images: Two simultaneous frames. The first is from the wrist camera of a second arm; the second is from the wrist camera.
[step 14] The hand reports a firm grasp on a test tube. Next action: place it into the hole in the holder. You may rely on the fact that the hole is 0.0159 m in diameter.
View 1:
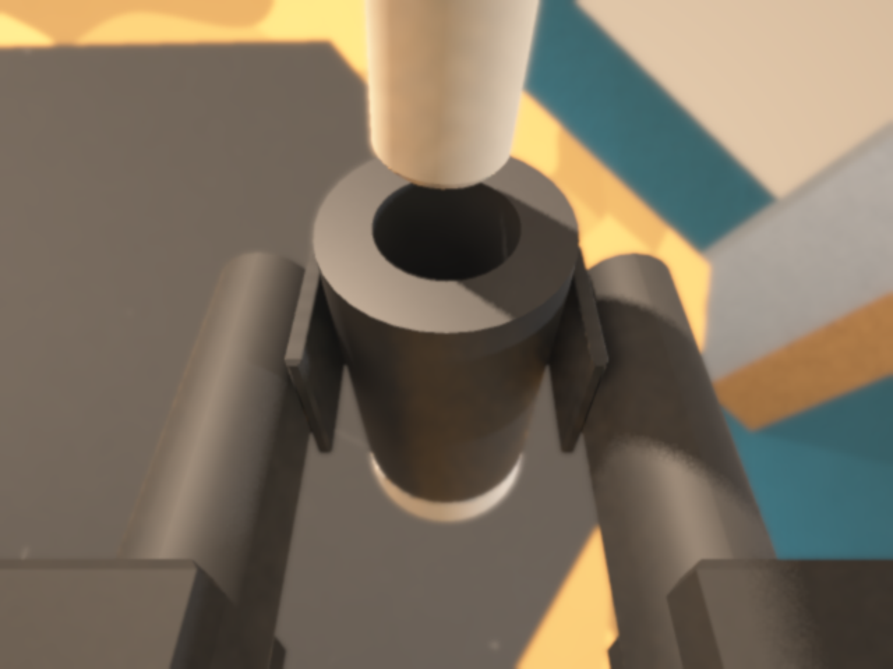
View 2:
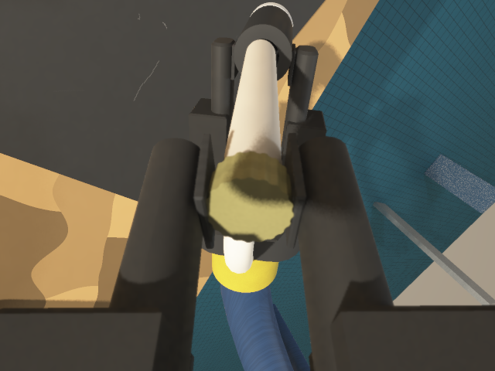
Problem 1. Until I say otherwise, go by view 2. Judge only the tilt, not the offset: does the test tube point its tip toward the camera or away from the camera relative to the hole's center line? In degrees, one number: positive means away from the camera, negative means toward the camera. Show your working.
Tip at (260, 54)
50 mm back along its center line: (257, 98)
If it were straight, that would be at (247, 100)
The difference has a component of 4.9 px toward the camera
At about 2.83 px/mm, that's 4.9 / 2.83 = 1.7 mm
Its back end leans asin(1.7 / 50) = 2° that way, so its tip points away from the camera
Answer: 2
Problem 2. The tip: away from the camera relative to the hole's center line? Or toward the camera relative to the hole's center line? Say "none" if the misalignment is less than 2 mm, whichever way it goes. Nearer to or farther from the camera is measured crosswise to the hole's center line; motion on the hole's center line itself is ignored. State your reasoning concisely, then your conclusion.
View 2: tip at (260, 54), hole at (262, 56)
View 1: tip at (441, 148), hole at (446, 224)
Let g be the gap along the axis, d the offset away from view 2's camera, and s the offset to the right in view 2
s ≈ -1.1 mm
In view 2 it looks -0.4 mm out along the axis: 0.29 g + 0.96 d + 0.01 s = -0.4
In view 1 it looks 7.4 mm out along the axis: 0.72 g - 0.68 d - 0.14 s = 7.4
Solving: g = 7.5 mm, d = -2.7 mm
Answer: toward
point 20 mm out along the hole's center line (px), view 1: (446, 33)
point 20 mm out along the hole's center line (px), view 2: (258, 70)
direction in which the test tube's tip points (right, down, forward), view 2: [0.06, -0.62, 0.78]
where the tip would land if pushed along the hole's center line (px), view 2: (262, 50)
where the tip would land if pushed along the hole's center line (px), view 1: (441, 206)
